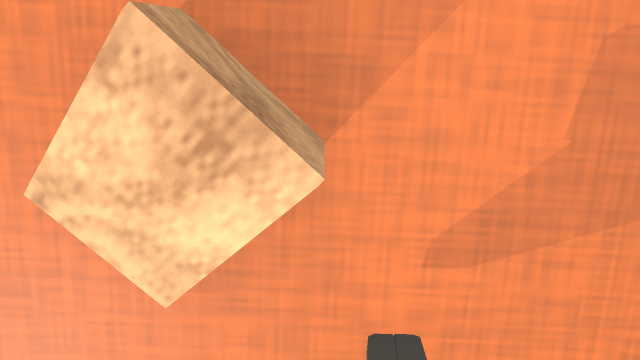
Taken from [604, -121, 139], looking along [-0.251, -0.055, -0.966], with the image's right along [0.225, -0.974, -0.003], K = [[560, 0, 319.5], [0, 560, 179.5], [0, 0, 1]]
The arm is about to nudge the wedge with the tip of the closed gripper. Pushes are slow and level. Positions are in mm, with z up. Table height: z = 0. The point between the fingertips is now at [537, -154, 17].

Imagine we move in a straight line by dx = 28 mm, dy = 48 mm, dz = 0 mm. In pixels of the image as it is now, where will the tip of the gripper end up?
[219, 188]

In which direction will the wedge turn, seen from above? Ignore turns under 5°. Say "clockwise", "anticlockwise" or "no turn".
no turn
